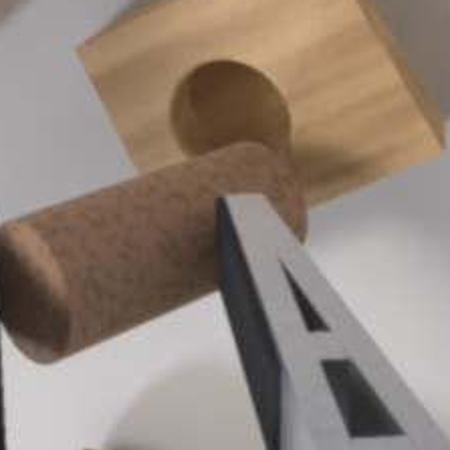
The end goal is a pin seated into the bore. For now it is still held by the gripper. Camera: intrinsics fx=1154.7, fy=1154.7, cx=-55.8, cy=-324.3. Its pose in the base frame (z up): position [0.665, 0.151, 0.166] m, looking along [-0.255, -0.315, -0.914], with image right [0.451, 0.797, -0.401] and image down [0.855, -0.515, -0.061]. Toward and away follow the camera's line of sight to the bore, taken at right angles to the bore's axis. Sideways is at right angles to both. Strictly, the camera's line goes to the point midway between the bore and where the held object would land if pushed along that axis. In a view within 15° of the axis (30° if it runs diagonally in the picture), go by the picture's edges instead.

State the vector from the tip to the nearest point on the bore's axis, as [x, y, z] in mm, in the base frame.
[-8.5, -0.5, 0.0]
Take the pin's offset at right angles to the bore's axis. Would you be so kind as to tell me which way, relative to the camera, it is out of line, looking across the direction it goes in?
Away from the camera
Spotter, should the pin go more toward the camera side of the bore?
Yes
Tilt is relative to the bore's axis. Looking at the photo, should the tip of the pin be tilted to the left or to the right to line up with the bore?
To the left.
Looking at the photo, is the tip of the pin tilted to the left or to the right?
To the right.
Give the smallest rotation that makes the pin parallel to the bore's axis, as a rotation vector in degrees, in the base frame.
[-29, 14, 0]
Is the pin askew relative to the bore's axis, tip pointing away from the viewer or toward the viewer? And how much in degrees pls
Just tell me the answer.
Toward, 17 deg
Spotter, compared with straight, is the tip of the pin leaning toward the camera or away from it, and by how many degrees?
Toward the camera, 17°
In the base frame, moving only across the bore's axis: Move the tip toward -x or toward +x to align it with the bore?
-x
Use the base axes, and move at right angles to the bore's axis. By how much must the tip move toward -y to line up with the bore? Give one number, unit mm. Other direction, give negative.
0.5
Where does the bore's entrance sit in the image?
[230, 120]
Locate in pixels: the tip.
[260, 200]
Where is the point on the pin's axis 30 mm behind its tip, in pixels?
[73, 273]
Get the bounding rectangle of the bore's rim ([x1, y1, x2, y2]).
[172, 60, 290, 180]
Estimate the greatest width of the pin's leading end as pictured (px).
128 px
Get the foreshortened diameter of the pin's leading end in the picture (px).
79 px
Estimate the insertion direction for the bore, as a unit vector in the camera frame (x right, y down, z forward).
[0.40, 0.06, 0.91]
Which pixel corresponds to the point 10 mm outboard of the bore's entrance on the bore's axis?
[216, 144]
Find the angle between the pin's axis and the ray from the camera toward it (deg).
45 deg
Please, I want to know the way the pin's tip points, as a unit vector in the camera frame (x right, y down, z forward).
[0.82, 0.00, 0.57]
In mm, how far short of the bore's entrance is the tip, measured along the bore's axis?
6.3 mm
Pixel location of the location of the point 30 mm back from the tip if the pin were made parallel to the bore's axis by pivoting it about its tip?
[214, 309]
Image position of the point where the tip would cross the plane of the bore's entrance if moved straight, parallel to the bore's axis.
[268, 183]
